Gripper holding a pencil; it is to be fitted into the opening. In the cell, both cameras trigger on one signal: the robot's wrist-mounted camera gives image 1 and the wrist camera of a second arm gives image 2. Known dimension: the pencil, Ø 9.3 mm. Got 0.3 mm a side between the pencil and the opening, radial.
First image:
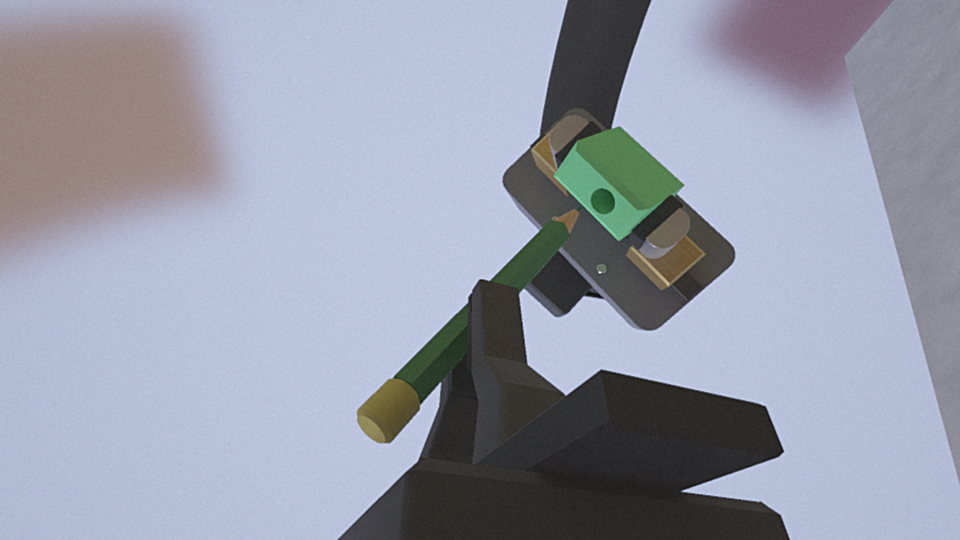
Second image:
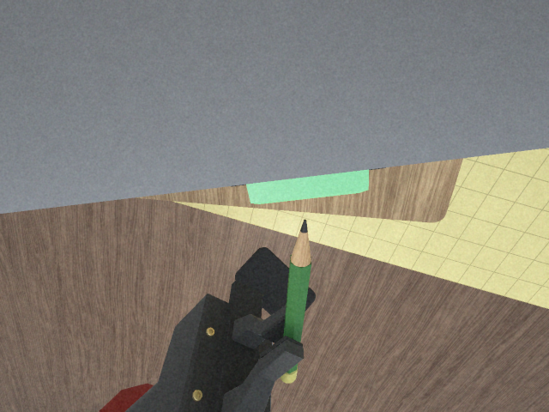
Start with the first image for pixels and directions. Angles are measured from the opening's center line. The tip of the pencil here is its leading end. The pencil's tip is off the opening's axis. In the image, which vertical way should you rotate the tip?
Down

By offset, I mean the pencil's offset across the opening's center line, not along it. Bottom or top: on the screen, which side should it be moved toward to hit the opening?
bottom

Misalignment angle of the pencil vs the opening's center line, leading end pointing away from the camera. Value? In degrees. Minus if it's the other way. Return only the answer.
3
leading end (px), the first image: (580, 207)
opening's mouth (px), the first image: (602, 201)
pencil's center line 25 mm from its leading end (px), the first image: (549, 240)
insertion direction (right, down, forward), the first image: [0.66, -0.37, 0.66]
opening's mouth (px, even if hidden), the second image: (295, 189)
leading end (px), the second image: (305, 220)
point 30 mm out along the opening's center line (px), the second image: (304, 254)
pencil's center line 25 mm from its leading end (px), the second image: (299, 270)
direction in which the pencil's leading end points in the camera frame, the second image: [0.03, -0.82, -0.57]
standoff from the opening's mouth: 13 mm
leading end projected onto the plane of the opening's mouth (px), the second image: (301, 188)
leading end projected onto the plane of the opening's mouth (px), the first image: (598, 197)
